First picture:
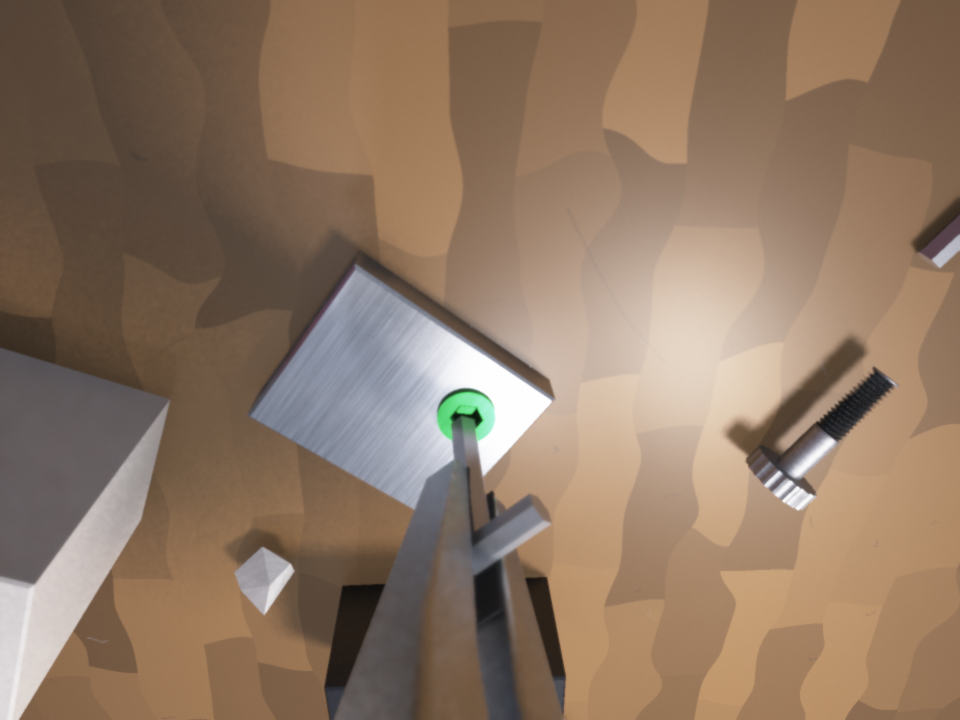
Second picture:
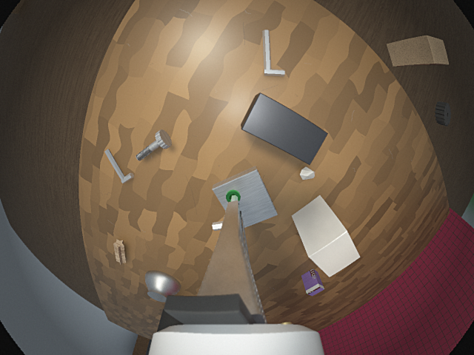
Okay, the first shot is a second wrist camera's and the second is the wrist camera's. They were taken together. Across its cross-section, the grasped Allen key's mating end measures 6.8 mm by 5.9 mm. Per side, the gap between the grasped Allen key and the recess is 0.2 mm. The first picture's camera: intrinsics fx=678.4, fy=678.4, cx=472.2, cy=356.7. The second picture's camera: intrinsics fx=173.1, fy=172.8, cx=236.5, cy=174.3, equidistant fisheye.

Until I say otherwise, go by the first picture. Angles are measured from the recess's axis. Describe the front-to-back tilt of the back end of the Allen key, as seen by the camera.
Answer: Leaning away from the camera
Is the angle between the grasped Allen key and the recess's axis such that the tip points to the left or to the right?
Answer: left
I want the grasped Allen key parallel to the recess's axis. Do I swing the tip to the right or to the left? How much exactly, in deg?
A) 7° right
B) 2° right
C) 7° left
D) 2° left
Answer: B
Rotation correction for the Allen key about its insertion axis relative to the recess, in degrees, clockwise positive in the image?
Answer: -13
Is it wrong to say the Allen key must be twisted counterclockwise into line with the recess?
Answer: No
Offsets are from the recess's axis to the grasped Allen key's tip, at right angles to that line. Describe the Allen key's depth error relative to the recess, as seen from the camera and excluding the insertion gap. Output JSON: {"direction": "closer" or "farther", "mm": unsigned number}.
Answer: {"direction": "farther", "mm": 1}
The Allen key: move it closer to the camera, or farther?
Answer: Closer
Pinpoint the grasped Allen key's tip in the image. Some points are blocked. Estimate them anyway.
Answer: (463, 426)
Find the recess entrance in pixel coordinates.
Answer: (466, 418)
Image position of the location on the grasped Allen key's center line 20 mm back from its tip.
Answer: (469, 476)
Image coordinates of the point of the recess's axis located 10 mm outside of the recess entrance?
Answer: (468, 440)
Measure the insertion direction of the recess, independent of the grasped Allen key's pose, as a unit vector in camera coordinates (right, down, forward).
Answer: [-0.04, -0.44, 0.90]
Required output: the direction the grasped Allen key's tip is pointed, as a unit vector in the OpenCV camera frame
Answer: [-0.08, -0.46, 0.88]
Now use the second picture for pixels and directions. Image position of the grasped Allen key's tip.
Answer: (234, 197)
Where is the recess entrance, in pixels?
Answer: (233, 197)
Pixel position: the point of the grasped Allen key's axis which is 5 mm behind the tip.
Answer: (234, 200)
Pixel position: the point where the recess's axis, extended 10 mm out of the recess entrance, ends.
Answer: (232, 202)
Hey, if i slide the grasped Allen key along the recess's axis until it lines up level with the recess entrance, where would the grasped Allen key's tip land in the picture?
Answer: (234, 197)
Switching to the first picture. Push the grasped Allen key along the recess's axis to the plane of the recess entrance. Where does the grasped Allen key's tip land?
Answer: (463, 423)
